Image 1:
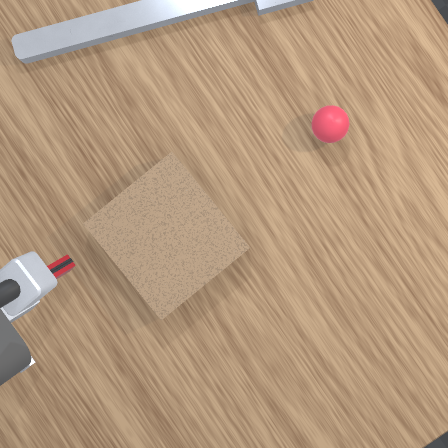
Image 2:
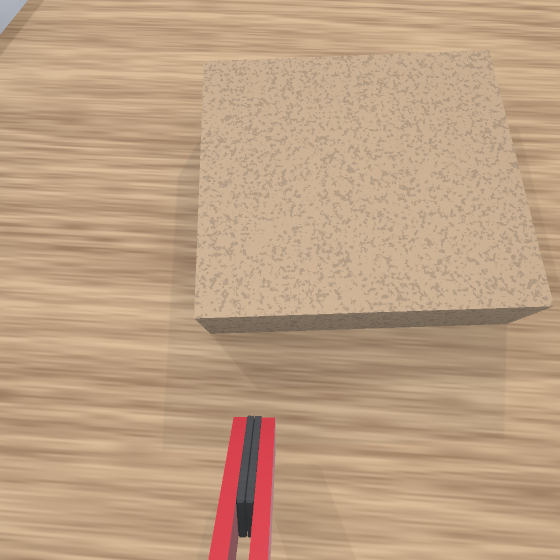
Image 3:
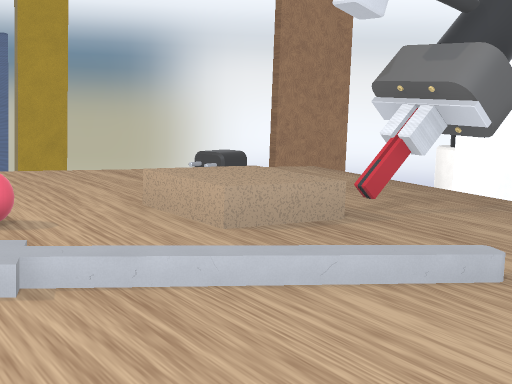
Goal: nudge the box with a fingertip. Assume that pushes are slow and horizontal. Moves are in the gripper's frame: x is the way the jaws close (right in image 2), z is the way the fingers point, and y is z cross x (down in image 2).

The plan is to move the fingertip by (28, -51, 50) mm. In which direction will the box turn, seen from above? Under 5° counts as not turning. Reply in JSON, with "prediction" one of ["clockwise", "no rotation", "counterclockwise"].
{"prediction": "no rotation"}
